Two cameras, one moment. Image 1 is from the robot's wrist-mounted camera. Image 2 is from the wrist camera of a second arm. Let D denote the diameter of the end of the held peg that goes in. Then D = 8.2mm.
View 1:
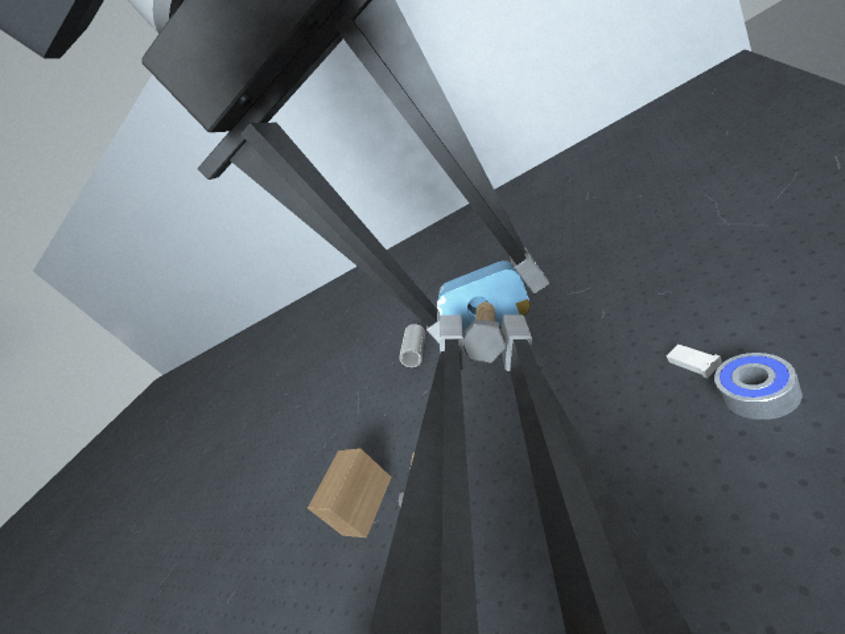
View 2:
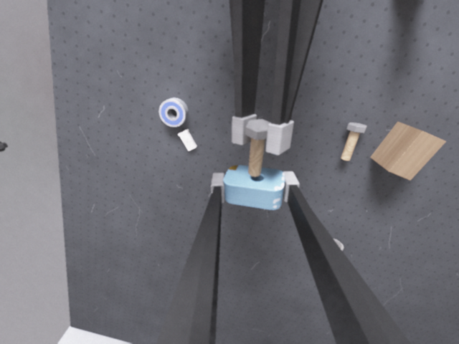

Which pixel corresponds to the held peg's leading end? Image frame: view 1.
[485, 310]
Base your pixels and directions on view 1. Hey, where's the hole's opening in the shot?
[478, 306]
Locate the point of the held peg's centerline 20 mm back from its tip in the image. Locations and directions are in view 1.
[484, 328]
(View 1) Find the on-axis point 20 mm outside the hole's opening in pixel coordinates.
[480, 324]
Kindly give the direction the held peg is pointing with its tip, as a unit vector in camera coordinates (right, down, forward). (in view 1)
[0.17, -0.37, 0.91]
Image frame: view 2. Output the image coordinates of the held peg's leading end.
[254, 172]
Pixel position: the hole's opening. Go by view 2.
[257, 177]
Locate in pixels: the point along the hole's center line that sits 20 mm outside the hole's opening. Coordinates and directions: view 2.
[258, 150]
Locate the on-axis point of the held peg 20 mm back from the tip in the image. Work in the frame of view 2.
[257, 146]
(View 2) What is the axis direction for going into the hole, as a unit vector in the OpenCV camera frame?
[0.05, 0.83, 0.56]
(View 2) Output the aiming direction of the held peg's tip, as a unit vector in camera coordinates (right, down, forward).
[-0.02, 0.79, 0.61]
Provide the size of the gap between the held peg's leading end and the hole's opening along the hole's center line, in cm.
0.18 cm
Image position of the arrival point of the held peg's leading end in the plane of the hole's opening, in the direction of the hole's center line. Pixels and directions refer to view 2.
[254, 174]
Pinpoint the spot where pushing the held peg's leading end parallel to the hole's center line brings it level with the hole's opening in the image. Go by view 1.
[485, 309]
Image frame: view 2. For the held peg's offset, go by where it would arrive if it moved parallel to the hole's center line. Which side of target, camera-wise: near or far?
Far.
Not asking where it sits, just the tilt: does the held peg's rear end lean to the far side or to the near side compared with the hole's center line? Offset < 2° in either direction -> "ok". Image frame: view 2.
near side
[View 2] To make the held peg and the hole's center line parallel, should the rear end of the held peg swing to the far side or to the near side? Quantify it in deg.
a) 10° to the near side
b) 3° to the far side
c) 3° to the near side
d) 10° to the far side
b
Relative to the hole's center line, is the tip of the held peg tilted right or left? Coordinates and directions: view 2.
left
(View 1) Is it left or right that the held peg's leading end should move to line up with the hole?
left
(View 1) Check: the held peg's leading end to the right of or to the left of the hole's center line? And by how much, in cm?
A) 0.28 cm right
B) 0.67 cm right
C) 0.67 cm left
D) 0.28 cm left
A
